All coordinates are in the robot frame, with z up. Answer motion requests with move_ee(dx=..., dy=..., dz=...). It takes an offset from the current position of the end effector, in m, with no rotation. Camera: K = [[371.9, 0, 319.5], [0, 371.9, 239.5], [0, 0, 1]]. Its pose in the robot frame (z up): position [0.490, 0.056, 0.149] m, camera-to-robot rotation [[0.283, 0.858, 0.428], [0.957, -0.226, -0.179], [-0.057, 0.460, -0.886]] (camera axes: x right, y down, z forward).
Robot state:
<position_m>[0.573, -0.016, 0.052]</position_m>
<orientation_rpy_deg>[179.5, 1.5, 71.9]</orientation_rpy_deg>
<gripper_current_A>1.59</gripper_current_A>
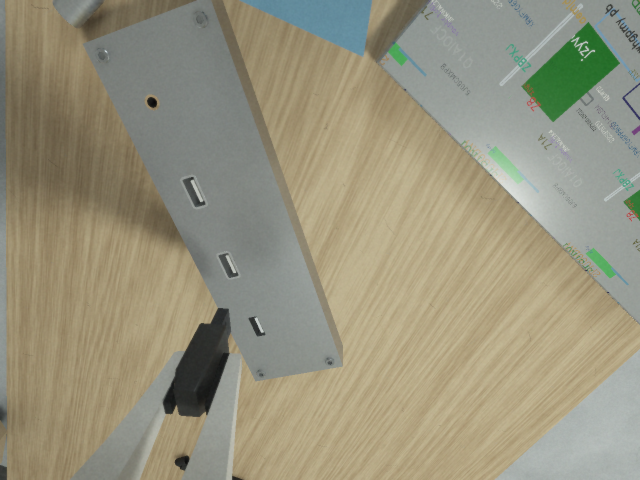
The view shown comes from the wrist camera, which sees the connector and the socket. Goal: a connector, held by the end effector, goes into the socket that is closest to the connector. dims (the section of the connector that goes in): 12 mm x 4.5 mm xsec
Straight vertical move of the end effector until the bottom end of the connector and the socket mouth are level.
move_ee(dx=0.000, dy=0.000, dz=-0.026)
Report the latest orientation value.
[179.5, 1.5, 71.9]
